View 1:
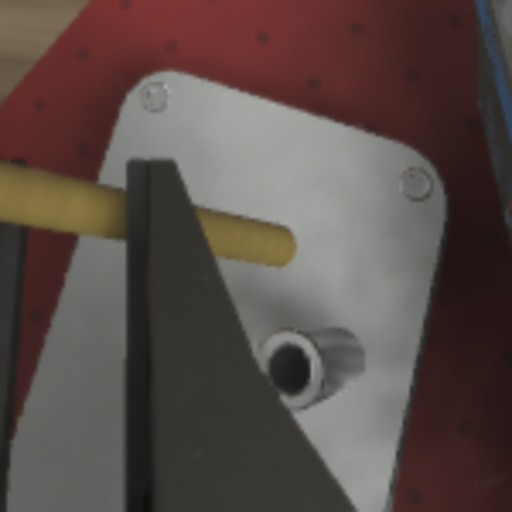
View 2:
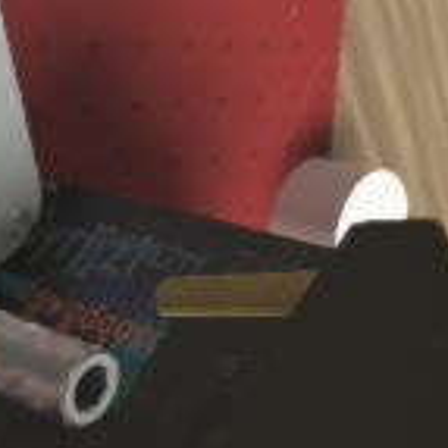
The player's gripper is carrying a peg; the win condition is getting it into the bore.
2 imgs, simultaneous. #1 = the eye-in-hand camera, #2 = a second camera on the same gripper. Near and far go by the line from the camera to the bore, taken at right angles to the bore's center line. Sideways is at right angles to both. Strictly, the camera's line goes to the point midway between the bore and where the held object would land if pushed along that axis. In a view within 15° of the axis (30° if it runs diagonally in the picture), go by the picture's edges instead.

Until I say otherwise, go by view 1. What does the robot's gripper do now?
Tilt the peg's tail end 18 degrees to the right, pivoting on its leading end. Shift the peg 12 mm toward the bottom of the picture. Then push it straight in.
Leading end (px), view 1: (279, 245)
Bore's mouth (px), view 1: (289, 369)
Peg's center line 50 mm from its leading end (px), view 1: (12, 193)
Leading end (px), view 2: (170, 297)
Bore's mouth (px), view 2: (92, 388)
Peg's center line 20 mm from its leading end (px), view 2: (272, 294)
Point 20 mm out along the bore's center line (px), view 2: (220, 439)
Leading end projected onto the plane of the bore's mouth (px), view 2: (160, 293)
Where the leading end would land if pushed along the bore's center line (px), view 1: (281, 246)
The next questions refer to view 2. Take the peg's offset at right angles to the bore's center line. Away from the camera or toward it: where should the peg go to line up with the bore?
Toward it
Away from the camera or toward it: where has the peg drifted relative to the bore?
Away from it
